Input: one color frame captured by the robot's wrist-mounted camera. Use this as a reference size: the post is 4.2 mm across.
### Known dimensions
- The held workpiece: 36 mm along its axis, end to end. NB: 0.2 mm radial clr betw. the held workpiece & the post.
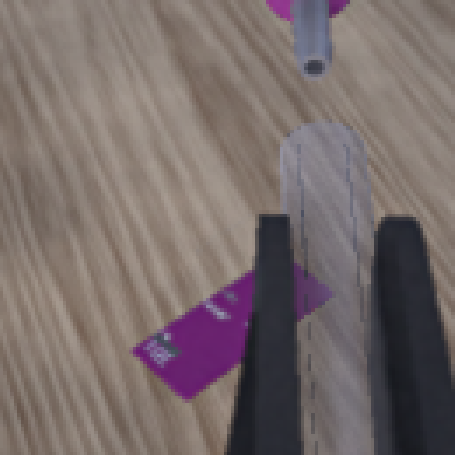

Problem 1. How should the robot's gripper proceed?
It's lined up and straight, so slide it straight on.

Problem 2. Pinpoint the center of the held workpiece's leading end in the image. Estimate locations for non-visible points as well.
(322, 150)

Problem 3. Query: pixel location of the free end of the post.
(314, 67)

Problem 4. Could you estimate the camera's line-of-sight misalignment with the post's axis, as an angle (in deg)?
39

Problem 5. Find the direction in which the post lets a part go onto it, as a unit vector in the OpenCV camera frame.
[0.00, -0.60, 0.80]

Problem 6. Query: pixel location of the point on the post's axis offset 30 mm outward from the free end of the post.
(334, 299)

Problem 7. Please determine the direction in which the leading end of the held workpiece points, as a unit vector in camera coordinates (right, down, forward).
[0.00, -0.62, 0.78]

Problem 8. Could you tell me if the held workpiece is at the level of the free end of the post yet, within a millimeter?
no

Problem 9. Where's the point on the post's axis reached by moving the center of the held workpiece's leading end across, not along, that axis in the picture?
(321, 149)

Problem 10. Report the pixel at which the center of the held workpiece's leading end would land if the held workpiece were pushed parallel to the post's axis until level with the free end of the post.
(315, 68)
